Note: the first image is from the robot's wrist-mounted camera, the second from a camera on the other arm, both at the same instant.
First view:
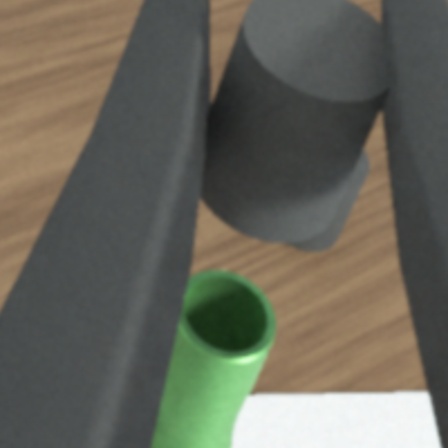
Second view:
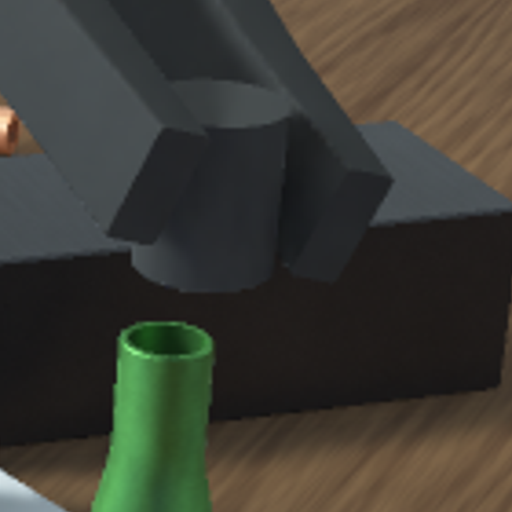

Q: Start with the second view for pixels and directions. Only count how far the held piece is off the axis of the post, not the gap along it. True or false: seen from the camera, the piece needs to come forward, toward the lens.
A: False

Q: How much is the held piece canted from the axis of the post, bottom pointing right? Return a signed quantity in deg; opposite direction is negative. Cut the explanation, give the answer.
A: 0

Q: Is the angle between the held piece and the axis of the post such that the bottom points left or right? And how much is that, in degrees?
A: 0°

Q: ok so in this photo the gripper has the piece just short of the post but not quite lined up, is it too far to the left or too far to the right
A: too far to the right

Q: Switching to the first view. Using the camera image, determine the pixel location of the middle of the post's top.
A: (226, 313)

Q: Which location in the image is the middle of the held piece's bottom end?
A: (263, 182)

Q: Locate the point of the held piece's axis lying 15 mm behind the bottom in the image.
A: (310, 67)

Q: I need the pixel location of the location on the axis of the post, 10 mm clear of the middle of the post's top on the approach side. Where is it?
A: (256, 242)

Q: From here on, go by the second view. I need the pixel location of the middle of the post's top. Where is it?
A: (167, 339)

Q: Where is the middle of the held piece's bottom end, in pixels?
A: (201, 266)

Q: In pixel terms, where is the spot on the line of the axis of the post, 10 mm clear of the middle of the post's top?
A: (174, 255)

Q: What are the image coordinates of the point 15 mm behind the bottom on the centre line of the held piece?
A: (214, 132)

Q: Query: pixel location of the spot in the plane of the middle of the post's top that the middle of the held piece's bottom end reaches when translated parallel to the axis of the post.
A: (193, 363)

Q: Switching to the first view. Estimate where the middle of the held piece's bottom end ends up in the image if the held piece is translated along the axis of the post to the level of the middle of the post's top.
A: (230, 260)
